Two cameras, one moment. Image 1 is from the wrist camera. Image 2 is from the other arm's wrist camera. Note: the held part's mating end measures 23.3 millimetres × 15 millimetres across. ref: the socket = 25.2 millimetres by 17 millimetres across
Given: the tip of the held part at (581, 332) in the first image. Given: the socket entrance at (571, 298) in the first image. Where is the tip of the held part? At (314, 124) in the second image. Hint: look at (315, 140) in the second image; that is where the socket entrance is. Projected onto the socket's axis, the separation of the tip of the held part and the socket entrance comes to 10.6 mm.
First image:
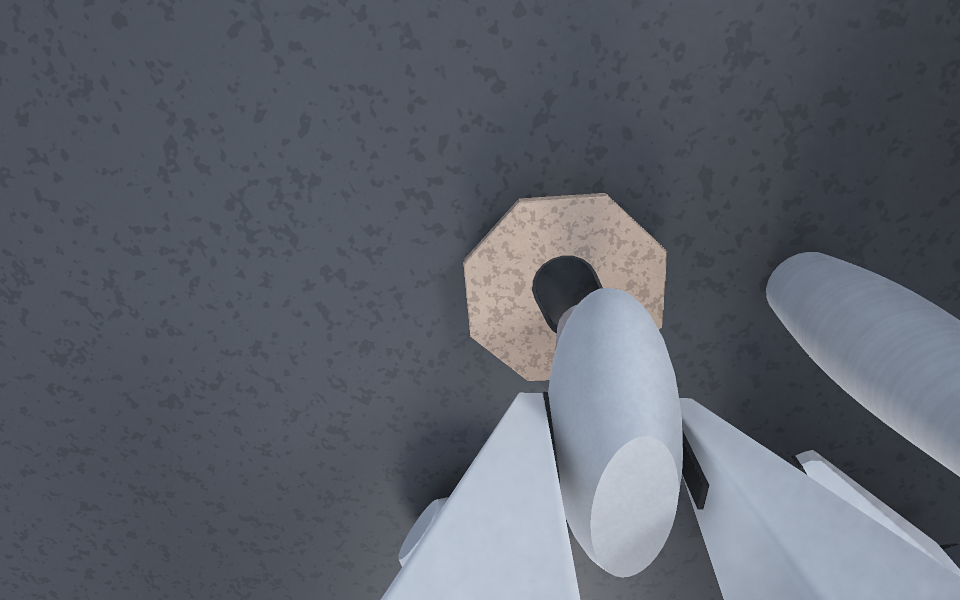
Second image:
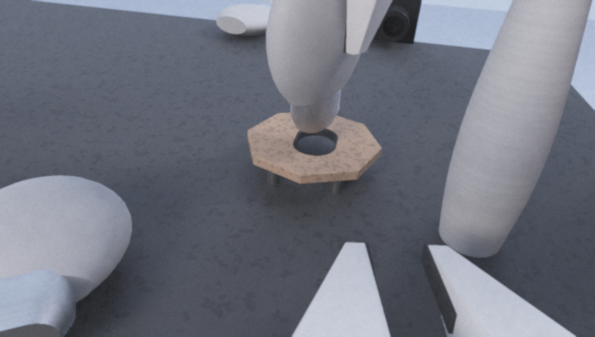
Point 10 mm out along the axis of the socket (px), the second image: (317, 120)
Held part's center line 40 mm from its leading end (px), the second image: (321, 26)
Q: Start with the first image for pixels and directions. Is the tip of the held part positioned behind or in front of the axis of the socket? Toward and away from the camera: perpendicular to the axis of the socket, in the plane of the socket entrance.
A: Behind
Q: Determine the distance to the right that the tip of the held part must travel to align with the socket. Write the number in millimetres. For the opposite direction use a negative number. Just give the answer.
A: -0.2
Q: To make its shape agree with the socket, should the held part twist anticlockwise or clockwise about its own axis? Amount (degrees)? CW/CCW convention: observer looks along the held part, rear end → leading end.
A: Anticlockwise, 28°
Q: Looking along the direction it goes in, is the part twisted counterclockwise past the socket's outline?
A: No.
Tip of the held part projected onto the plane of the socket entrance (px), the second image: (312, 146)
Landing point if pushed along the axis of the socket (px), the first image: (576, 315)
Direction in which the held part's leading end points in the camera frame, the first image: [0.04, -0.41, 0.91]
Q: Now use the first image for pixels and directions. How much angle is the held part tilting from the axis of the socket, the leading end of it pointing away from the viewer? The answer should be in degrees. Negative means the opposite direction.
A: 0
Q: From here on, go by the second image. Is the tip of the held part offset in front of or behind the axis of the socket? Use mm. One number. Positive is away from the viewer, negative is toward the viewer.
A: -5.6
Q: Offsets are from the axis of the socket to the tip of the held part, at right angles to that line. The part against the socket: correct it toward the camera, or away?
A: away
